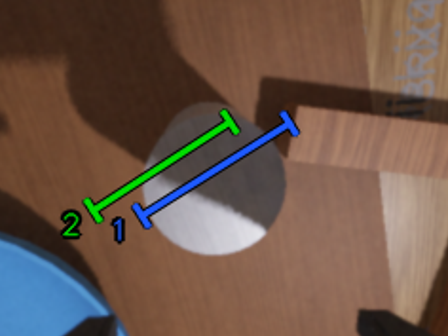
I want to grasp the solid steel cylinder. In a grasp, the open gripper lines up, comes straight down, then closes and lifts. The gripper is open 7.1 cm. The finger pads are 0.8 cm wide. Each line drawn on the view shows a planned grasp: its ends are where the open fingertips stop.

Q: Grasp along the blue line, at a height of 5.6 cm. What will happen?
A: It's held firmly, and lifts cleanly.
